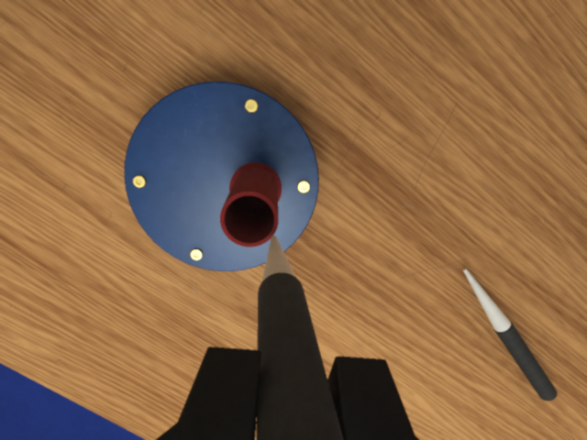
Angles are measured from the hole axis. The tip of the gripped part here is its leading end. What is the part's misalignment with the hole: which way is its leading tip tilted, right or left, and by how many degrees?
Left, 2 degrees

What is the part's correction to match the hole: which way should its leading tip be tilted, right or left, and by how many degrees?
Right, 2 degrees

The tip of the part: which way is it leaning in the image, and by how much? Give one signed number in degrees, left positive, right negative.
2°

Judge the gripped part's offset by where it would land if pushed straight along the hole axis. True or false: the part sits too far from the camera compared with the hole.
True

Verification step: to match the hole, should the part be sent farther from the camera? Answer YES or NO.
NO

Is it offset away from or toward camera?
Away

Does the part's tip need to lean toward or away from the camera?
It needs to lean toward the camera.

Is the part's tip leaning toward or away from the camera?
It's leaning away from the camera.

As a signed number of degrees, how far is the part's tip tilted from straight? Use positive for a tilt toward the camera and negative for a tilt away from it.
-4°

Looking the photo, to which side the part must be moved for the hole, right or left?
Left

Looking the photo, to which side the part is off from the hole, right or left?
Right
